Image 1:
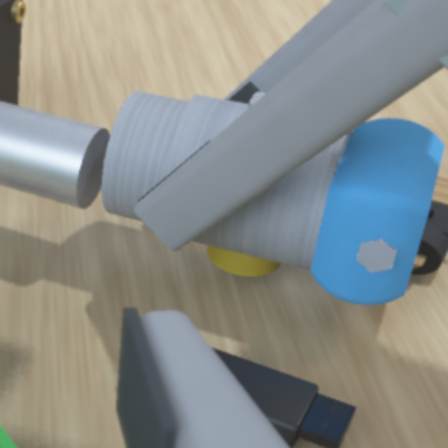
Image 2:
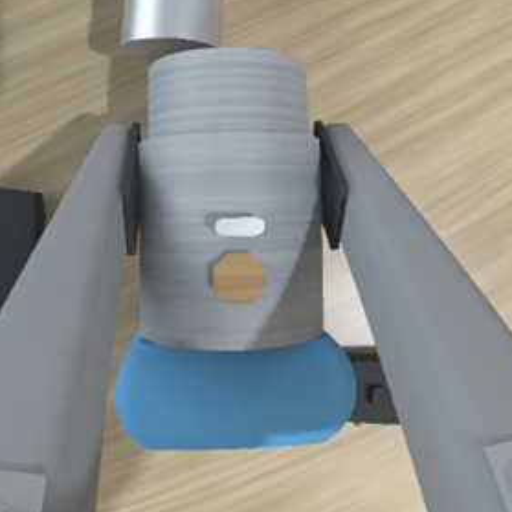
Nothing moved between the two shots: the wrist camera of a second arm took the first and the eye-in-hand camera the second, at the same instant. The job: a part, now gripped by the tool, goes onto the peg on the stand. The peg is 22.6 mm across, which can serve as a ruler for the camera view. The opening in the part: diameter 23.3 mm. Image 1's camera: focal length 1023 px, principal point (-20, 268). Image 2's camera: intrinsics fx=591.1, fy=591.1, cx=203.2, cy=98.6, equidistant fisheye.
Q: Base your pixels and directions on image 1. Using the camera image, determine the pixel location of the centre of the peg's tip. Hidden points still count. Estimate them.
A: (94, 168)

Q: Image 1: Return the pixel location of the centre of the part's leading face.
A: (123, 152)

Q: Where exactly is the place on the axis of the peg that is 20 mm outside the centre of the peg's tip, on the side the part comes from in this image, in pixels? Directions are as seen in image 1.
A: (163, 187)

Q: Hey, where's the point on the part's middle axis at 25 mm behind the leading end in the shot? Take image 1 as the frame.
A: (211, 171)

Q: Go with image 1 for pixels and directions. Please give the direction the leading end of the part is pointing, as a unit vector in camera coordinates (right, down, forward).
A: [-0.90, -0.25, 0.36]

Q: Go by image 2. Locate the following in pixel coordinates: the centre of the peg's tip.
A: (171, 52)

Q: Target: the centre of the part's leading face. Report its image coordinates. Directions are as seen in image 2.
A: (227, 68)

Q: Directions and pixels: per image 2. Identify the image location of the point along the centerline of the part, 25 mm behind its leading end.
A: (229, 182)

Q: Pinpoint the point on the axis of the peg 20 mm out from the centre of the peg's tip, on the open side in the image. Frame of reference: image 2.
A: (165, 141)

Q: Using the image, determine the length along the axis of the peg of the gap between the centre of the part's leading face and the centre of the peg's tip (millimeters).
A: 3.1

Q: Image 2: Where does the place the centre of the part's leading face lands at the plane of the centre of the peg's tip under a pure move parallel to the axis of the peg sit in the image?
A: (228, 54)

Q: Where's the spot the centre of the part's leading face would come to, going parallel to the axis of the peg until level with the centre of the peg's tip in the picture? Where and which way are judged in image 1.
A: (112, 150)

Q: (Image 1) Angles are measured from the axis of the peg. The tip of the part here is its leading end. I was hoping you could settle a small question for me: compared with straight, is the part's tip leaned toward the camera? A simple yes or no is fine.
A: Yes

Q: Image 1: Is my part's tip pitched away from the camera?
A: No.

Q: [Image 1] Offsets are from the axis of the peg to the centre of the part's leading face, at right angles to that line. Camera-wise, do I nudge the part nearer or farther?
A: nearer

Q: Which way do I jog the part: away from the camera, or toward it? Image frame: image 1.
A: toward

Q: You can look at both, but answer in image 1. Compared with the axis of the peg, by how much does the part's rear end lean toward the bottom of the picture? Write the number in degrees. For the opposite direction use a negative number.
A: -2

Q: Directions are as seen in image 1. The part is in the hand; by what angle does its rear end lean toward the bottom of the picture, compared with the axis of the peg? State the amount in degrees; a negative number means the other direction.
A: -2

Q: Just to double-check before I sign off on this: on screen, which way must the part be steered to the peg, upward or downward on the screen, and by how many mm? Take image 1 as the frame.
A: Downward, 6.3 mm

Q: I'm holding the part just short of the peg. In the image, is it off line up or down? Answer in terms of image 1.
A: up
